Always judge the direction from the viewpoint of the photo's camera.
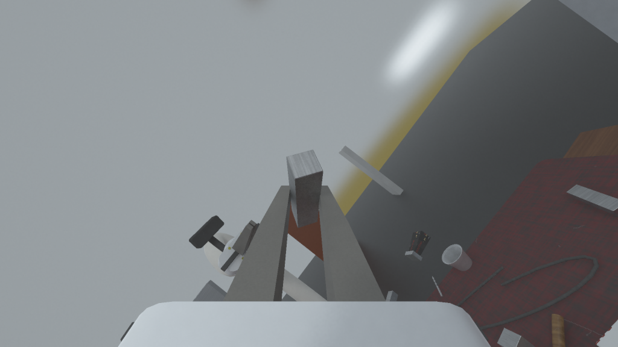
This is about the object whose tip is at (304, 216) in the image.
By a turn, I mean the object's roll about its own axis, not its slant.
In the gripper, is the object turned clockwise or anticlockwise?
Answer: Anticlockwise
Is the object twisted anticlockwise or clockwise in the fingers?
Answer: Anticlockwise
